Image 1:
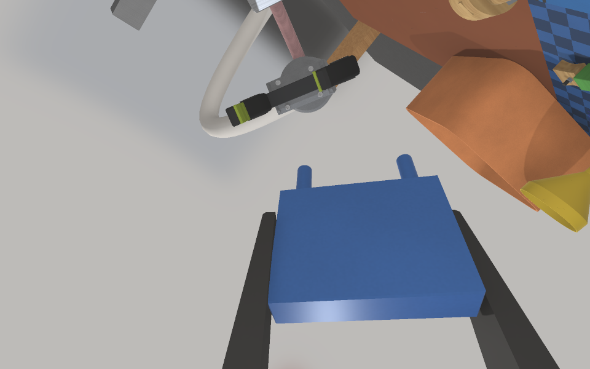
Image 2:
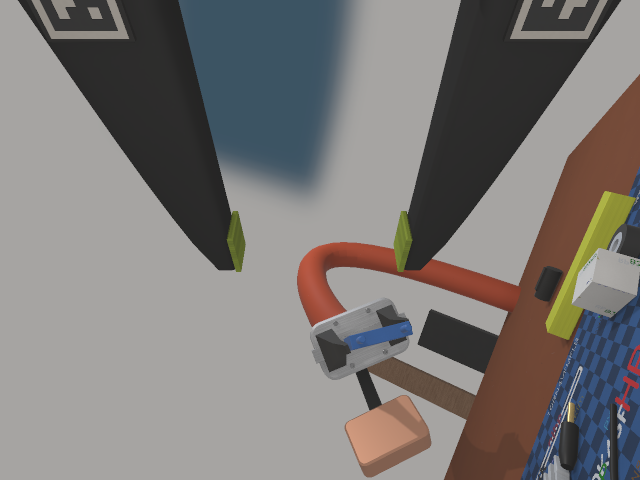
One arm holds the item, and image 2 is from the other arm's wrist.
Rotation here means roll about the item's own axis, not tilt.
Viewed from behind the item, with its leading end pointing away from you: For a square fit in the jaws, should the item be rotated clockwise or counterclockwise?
Clockwise
